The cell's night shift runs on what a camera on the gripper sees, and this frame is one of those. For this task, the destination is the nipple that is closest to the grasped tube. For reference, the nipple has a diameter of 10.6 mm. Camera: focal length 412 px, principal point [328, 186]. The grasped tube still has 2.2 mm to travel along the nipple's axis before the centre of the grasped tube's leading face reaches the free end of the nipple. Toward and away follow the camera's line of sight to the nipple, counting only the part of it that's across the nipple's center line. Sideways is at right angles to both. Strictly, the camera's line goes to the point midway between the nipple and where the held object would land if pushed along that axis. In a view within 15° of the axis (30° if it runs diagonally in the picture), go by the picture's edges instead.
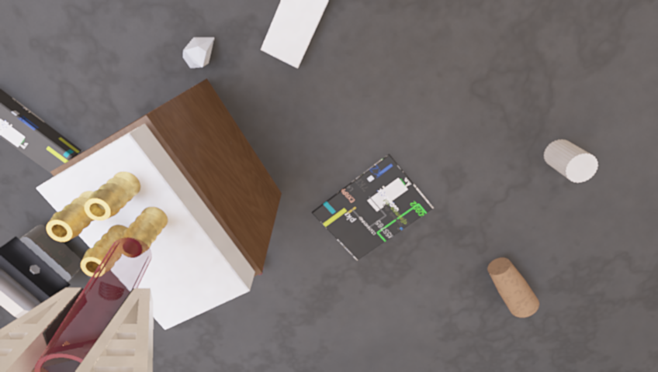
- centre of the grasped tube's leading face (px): [131, 253]
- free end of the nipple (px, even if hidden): [130, 247]
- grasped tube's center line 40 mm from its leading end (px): [77, 350]
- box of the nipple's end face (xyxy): [118, 237, 142, 258]
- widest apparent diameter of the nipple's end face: 25 px
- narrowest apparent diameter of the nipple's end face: 19 px
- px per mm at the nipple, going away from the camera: 2.4
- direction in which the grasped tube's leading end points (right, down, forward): [-0.08, -0.47, 0.88]
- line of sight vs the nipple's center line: 40°
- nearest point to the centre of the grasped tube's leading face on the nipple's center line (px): [127, 251]
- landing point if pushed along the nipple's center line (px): [134, 249]
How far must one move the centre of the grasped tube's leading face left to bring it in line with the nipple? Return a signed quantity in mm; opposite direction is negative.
1
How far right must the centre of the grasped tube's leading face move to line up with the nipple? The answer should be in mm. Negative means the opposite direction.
-1
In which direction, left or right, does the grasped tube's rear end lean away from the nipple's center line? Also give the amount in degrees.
right, 6°
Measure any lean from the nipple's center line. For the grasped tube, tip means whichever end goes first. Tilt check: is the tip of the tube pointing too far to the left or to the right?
left
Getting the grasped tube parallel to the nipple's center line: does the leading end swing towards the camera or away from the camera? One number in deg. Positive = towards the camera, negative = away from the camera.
0
